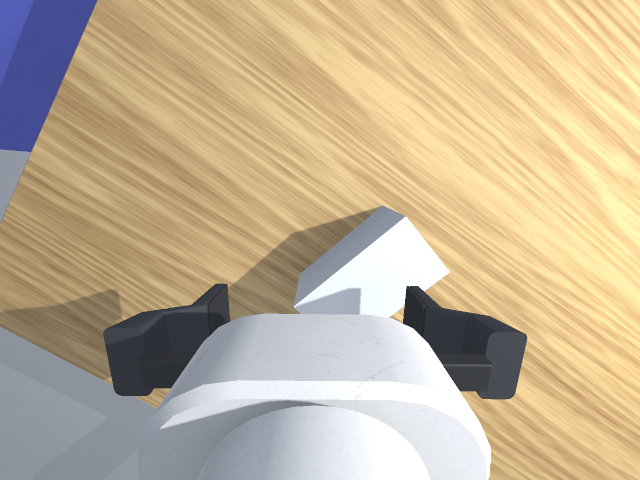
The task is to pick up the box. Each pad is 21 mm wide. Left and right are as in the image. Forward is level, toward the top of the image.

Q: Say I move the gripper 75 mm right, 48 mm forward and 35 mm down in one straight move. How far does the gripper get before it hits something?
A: All the way
